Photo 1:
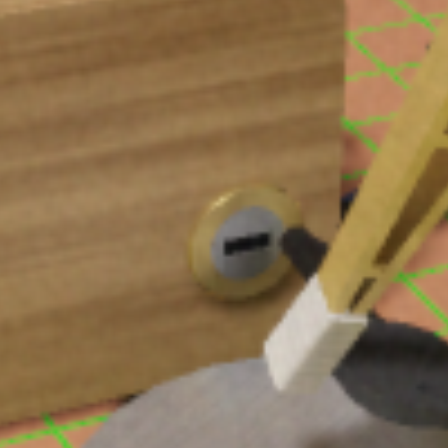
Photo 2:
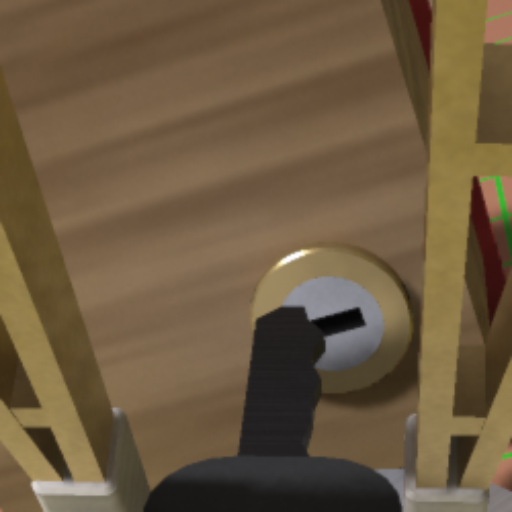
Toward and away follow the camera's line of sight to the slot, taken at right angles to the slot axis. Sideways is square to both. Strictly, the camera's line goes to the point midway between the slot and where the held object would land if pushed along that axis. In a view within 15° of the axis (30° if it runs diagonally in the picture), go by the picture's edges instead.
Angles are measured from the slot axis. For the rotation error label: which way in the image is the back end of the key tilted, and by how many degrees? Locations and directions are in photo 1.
Left, 2°
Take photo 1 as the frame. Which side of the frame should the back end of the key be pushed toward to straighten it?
Right
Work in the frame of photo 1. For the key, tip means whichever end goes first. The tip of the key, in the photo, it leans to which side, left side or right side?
right
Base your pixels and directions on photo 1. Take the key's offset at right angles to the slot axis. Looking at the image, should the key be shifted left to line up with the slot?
Yes
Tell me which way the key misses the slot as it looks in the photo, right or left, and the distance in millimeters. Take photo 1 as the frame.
Right, 8 millimeters
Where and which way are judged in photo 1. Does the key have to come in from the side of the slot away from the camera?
No
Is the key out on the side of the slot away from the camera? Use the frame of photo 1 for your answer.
No
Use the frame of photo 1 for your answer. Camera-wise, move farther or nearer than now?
Farther
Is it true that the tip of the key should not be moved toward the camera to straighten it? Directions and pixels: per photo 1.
Yes
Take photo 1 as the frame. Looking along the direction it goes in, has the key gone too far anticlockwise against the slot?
No
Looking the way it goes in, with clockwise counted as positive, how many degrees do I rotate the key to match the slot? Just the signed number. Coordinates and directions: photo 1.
-18
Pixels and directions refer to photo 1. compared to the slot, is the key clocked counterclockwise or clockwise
clockwise
